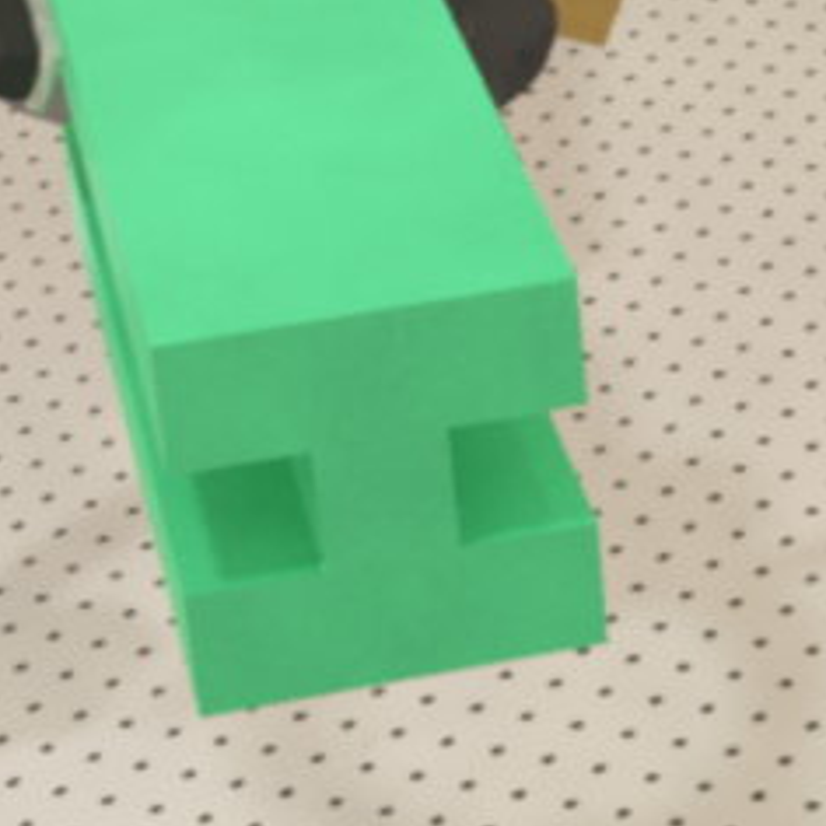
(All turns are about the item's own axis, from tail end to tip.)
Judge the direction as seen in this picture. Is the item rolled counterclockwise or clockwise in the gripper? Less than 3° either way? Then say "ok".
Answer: counterclockwise

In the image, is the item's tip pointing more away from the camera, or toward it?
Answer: toward
